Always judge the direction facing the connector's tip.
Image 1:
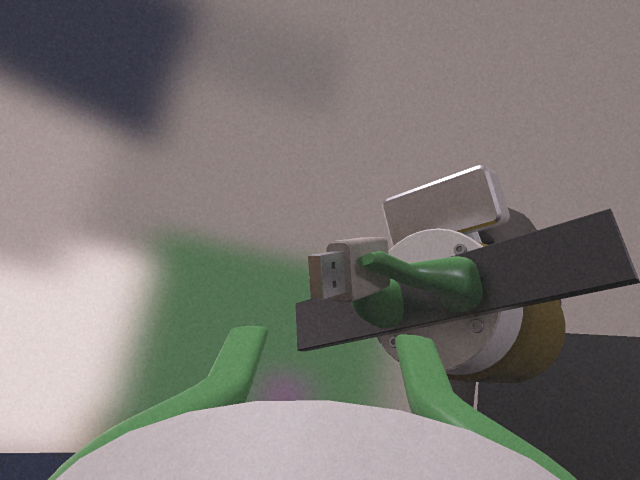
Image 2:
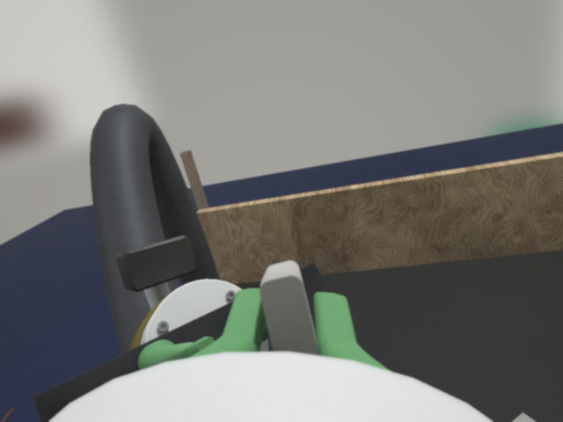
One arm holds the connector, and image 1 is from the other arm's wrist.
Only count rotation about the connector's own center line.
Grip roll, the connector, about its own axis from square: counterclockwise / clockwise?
Clockwise
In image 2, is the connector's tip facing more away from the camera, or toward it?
Away
